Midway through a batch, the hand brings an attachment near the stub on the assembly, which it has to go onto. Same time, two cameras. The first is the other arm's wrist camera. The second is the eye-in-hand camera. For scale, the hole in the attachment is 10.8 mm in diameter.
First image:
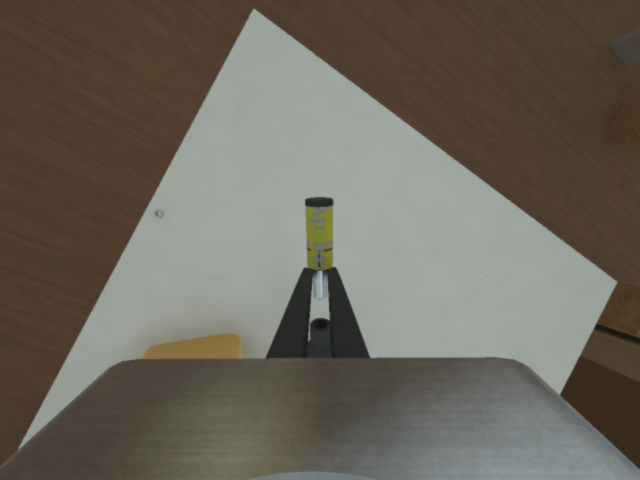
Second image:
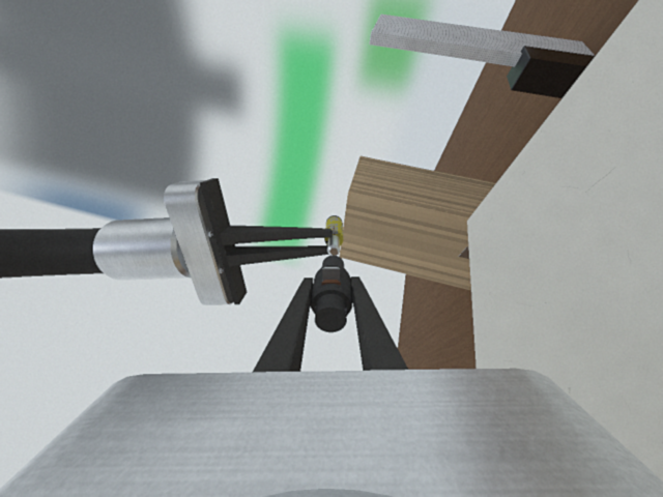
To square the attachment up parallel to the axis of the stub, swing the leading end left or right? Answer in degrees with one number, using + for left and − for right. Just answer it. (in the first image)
0
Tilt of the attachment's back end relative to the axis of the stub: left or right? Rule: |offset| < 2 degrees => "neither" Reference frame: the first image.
neither
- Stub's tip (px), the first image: (320, 297)
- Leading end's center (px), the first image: (320, 324)
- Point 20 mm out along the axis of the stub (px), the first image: (320, 321)
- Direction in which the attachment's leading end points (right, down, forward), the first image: [-0.01, -0.96, -0.29]
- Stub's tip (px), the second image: (333, 251)
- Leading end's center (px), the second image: (333, 264)
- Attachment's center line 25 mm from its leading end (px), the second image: (332, 284)
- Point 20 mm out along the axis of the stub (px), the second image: (333, 263)
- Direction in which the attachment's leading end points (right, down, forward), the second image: [0.03, -0.43, 0.90]
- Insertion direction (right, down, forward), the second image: [0.02, -0.42, 0.91]
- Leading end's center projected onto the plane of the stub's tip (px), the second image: (333, 251)
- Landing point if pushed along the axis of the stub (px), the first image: (320, 297)
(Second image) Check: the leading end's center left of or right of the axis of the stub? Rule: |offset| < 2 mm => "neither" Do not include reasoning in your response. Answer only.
neither
